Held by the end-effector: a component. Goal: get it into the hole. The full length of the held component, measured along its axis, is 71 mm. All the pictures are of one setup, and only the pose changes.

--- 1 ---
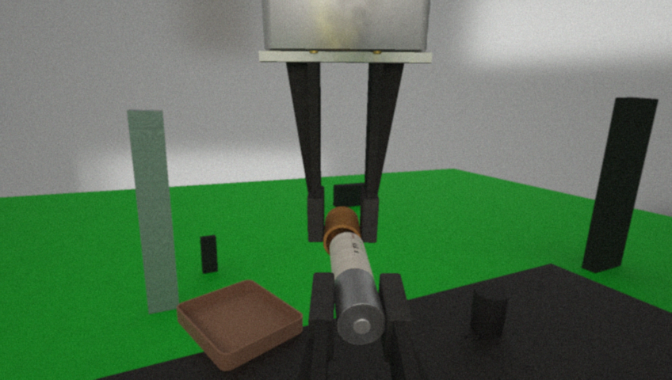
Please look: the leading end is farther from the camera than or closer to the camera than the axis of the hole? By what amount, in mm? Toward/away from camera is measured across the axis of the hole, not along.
closer, 3.4 mm
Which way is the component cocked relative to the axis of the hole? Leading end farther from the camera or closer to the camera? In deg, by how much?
0 deg
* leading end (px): (346, 247)
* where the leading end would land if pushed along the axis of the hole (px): (346, 238)
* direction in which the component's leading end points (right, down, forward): [-0.06, -0.31, 0.95]
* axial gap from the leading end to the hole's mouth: 13.4 mm

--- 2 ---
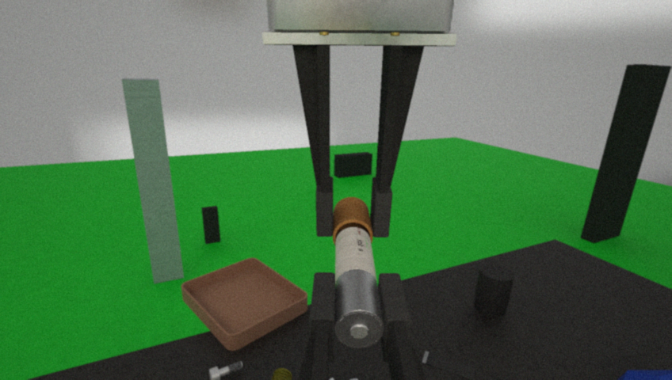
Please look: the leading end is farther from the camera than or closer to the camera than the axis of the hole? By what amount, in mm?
0.0 mm
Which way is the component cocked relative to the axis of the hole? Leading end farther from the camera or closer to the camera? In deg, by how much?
0 deg
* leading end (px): (353, 242)
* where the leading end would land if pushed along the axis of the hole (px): (352, 237)
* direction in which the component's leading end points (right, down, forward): [0.01, -0.40, 0.92]
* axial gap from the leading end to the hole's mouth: 5.0 mm

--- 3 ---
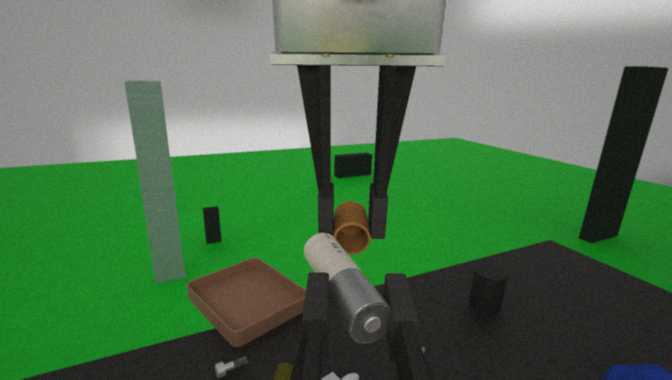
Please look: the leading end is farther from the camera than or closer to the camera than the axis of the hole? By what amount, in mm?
closer, 7.2 mm
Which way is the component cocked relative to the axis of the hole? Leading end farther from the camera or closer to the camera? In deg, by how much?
farther, 4 deg
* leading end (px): (320, 248)
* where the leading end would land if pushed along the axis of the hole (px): (322, 229)
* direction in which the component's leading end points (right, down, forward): [-0.35, -0.31, 0.88]
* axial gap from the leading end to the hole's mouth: 22.8 mm

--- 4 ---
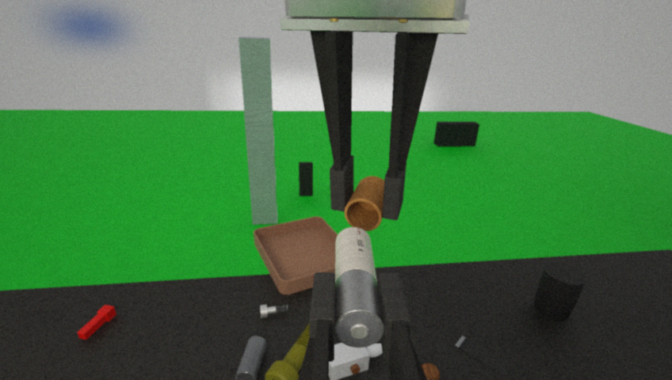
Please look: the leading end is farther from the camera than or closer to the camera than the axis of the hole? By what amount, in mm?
farther, 4.5 mm
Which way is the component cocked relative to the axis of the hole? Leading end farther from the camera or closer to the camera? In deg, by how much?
farther, 12 deg
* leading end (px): (353, 242)
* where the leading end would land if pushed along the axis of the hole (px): (362, 221)
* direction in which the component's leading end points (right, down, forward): [0.01, -0.40, 0.92]
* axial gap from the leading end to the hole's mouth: 22.6 mm

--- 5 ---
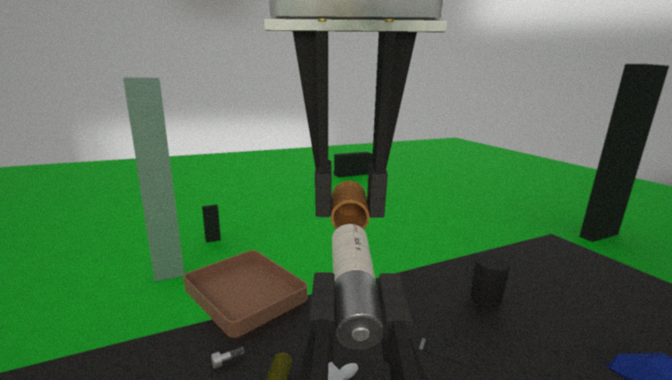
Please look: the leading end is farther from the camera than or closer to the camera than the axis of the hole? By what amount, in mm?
farther, 3.9 mm
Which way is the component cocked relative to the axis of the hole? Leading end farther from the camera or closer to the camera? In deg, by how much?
closer, 4 deg
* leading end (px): (349, 238)
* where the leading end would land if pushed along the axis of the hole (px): (348, 223)
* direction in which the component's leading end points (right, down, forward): [-0.03, -0.45, 0.89]
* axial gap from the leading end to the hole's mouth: 19.2 mm
